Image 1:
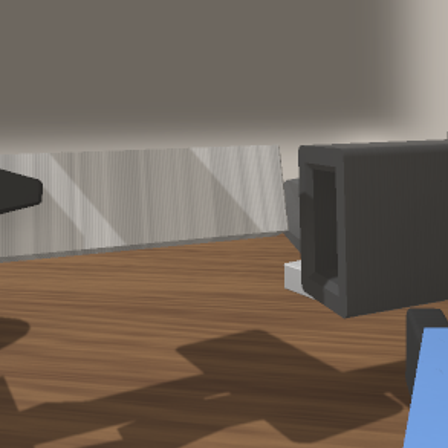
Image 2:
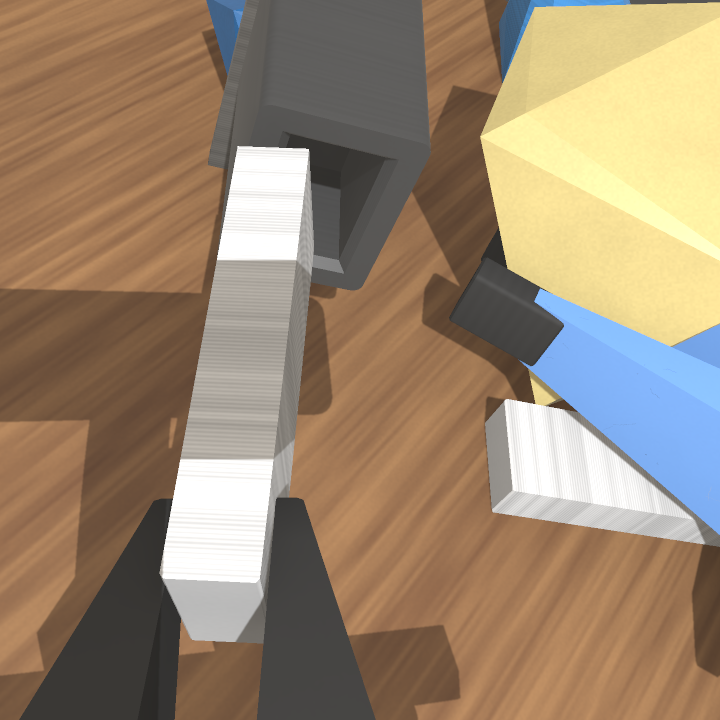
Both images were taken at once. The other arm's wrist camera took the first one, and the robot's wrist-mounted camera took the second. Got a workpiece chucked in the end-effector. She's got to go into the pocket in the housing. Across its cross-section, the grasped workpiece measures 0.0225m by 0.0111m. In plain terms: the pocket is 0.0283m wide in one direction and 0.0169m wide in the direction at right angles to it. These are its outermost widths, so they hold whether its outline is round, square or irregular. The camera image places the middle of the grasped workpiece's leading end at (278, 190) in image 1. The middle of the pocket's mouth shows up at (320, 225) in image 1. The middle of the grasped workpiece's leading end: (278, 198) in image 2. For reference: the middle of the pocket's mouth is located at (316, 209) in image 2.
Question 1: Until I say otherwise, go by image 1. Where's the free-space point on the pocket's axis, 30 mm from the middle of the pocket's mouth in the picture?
(204, 237)

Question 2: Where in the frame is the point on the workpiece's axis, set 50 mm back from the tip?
(73, 204)

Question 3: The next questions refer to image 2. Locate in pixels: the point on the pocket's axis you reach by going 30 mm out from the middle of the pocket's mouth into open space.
(310, 344)

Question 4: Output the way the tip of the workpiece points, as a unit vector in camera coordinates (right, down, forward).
[0.05, -0.82, 0.57]

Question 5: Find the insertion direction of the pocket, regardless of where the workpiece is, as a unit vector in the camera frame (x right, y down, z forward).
[0.00, -0.83, 0.56]

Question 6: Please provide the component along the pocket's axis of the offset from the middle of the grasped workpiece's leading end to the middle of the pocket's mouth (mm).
8.2 mm

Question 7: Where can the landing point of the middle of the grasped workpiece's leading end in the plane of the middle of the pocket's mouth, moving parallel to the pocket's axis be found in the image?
(281, 163)

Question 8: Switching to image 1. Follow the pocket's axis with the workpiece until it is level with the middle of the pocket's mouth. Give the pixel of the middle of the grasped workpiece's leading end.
(307, 188)

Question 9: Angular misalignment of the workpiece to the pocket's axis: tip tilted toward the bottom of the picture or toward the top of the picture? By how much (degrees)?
0°

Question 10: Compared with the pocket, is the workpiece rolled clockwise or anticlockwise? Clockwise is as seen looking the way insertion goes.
Anticlockwise

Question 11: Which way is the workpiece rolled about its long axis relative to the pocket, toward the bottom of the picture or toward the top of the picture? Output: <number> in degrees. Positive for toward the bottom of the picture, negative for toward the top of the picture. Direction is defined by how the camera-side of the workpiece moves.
-17

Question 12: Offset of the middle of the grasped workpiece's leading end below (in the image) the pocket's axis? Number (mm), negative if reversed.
-10.0

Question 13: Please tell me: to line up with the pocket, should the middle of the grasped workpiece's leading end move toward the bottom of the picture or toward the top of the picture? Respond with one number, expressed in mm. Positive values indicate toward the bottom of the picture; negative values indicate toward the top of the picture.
10.0

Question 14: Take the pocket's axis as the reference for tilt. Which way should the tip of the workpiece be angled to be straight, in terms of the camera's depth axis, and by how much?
Away from the camera, 2°

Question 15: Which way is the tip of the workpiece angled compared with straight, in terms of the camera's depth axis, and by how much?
Toward the camera, 2°

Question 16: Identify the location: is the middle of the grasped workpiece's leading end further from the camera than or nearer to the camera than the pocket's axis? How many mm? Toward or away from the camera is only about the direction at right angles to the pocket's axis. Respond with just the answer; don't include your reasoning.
Further, 7.2 mm

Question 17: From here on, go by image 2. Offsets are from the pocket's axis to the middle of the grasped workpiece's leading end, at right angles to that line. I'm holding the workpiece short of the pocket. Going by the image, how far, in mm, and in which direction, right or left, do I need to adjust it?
6.6 mm, right
